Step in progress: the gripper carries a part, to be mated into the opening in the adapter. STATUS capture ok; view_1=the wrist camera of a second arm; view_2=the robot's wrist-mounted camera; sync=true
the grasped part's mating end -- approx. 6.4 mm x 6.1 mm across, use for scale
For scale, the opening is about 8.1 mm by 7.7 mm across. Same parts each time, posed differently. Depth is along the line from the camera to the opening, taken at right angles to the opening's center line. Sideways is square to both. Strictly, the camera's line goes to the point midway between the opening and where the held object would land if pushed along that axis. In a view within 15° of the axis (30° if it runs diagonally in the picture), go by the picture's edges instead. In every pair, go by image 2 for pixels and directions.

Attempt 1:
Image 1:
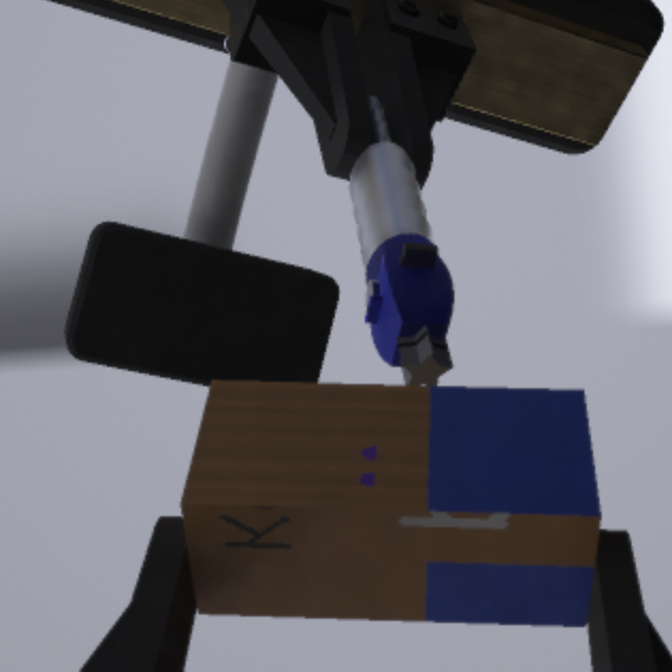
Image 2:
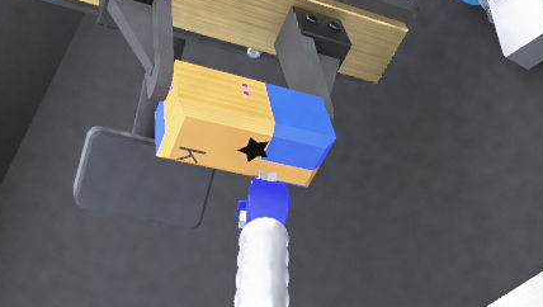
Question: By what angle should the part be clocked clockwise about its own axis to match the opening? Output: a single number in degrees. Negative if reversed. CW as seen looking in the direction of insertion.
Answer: 11

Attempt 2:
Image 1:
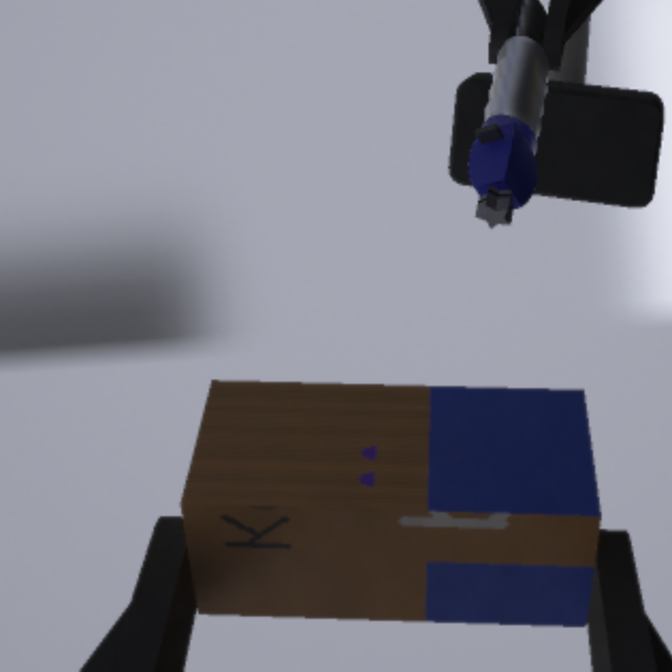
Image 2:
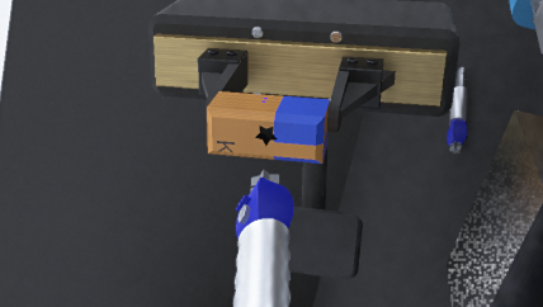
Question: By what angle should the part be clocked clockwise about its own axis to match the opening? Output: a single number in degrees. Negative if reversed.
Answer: -28

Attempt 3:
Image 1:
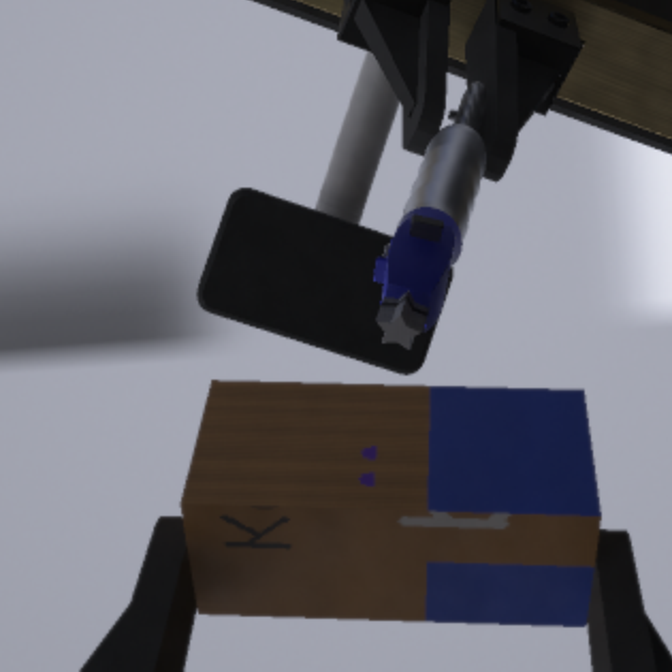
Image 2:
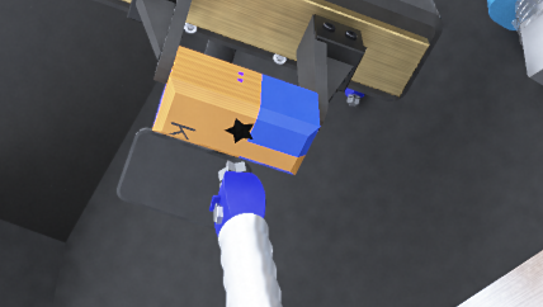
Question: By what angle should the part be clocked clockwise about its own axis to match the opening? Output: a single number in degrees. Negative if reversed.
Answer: 7
